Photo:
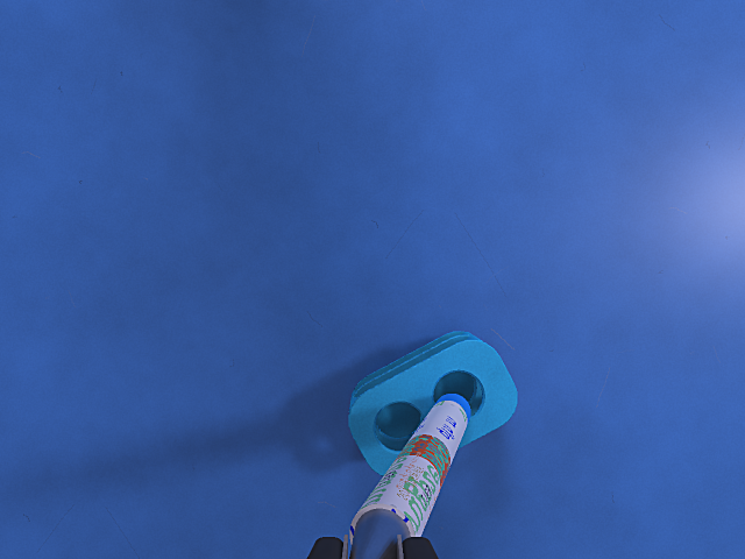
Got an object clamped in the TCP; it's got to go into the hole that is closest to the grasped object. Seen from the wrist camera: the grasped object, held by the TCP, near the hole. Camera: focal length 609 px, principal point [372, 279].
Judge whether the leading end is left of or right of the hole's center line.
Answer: Left

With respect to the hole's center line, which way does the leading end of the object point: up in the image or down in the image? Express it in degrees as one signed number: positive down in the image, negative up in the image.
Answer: 0

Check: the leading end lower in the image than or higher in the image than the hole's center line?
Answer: Lower
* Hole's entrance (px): [458, 396]
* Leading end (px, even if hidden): [452, 410]
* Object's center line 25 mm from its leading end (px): [444, 426]
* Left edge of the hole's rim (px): [433, 396]
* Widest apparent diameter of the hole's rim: 50 px
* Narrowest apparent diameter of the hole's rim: 49 px
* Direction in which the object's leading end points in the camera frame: [0.25, -0.02, 0.97]

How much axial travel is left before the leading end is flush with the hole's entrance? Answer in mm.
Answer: Hard to tell from nearly end-on: about 0 to 10 mm. A look from the side would help.
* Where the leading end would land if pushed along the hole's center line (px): [452, 409]
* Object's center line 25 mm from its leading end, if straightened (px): [461, 426]
